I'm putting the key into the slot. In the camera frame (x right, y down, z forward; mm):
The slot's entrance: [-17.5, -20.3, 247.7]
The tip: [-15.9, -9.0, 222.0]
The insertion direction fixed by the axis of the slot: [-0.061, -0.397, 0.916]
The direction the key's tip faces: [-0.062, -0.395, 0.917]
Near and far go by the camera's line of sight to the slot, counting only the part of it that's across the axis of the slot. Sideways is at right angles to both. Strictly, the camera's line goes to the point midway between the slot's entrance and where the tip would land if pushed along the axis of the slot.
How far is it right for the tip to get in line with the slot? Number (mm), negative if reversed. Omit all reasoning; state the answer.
0.2

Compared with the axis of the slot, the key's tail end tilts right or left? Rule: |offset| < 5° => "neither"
neither

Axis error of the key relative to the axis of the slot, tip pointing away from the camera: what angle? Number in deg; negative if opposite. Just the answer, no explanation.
0
